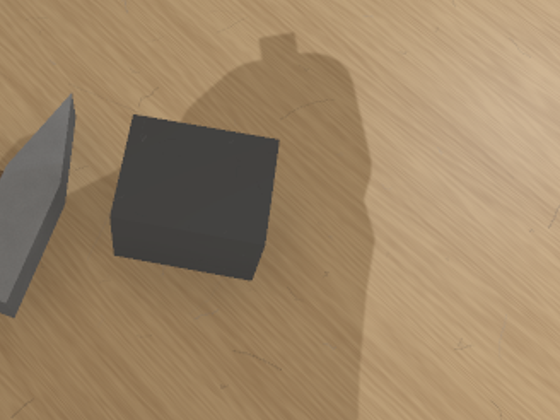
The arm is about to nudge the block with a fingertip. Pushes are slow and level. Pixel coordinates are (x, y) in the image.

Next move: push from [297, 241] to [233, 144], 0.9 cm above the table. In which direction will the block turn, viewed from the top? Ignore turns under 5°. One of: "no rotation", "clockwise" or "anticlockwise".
anticlockwise
